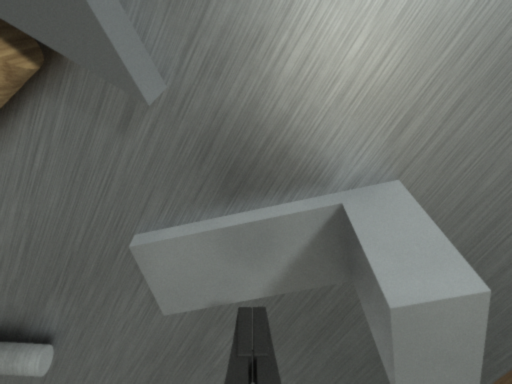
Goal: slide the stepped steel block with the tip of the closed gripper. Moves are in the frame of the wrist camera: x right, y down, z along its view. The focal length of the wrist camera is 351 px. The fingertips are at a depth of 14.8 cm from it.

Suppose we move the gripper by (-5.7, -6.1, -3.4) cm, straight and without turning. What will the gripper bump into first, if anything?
Nothing

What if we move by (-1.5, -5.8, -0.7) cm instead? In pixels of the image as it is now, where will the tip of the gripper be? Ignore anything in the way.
(214, 181)

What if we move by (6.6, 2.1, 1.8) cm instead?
(391, 350)

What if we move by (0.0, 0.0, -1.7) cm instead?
(251, 337)
